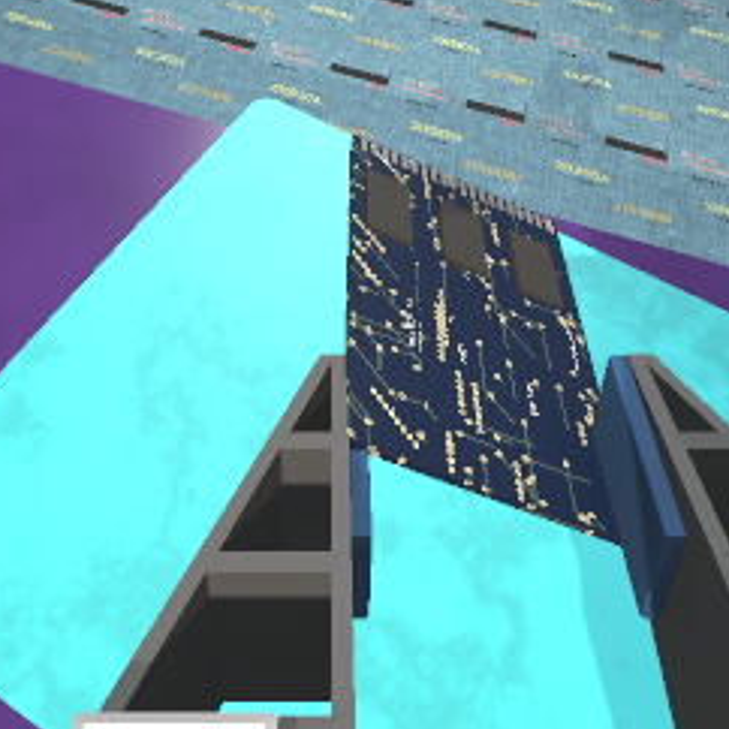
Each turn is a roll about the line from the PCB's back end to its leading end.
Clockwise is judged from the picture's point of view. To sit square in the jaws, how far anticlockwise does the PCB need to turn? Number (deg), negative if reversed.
27
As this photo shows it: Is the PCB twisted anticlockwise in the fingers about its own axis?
no
